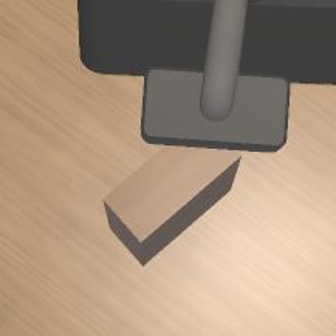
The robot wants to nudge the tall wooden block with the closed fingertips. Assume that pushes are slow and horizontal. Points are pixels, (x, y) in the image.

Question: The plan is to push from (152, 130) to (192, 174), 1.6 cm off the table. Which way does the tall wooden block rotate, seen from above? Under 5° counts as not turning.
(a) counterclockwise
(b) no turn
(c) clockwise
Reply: c
